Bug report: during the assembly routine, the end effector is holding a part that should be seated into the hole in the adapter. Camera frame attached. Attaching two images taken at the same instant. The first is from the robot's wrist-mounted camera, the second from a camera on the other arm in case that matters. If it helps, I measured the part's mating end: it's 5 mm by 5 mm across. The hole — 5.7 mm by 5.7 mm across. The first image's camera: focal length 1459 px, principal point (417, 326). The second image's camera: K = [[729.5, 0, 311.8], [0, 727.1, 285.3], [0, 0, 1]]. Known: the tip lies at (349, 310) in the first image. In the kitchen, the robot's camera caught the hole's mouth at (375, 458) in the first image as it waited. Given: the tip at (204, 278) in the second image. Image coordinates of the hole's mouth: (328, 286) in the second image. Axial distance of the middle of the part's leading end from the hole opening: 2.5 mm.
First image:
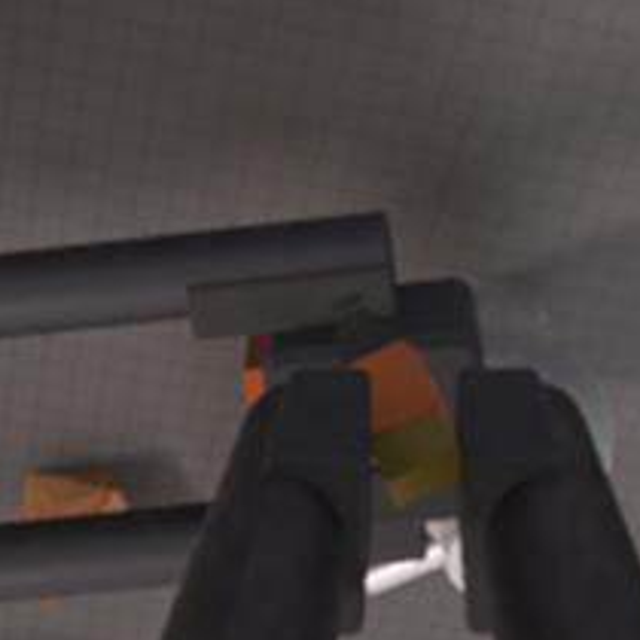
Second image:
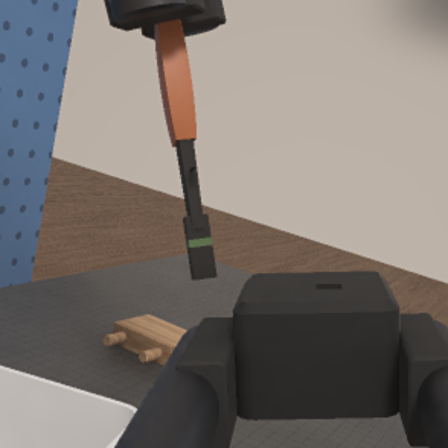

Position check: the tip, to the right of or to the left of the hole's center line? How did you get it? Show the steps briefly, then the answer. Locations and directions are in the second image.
Tip at (204, 278), hole at (328, 286)
Gap along the axis ≈ 2.5 mm
Pushed straight in, it lands at (205, 289)
Its miss has a component of 124.0 px to the left
Scale that way ≈ 4.51 px/mm
Offset = 124.0 / 4.51 = 27.5 mm
So: Left
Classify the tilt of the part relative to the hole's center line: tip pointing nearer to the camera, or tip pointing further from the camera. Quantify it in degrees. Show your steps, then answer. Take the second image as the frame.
If it were straight, the part would be seen about 79° from end-on
It's seen about 89° from end-on
Its rear end leans 89 - 79 = 10° further from the camera, so its tip points nearer to the camera
So: 10° nearer
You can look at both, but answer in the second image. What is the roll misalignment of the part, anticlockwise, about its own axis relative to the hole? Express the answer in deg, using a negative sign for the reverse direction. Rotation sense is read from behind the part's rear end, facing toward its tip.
+17
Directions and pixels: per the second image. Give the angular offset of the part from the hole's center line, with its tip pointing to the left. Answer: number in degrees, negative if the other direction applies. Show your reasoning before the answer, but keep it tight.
Tip at (204, 278)
50 mm back along its center line: (170, 52)
If it were straight, that would be at (191, 42)
The difference has a component of 25.5 px to the left
At about 4.75 px/mm, that's 25.5 / 4.75 = 5.4 mm
Its rear end leans asin(5.4 / 50) = 6° that way, so its tip points to the right
So: -6
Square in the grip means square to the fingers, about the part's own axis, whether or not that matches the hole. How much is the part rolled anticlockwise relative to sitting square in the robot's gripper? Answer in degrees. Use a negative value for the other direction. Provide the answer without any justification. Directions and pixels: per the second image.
+24
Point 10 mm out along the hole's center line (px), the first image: (375, 489)
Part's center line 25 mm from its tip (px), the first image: (371, 357)
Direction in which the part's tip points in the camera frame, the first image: [-0.16, -0.27, 0.95]
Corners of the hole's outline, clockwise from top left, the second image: (316, 284), (341, 283), (342, 289), (316, 289)
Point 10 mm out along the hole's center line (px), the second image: (328, 242)
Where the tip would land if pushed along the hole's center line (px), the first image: (350, 304)
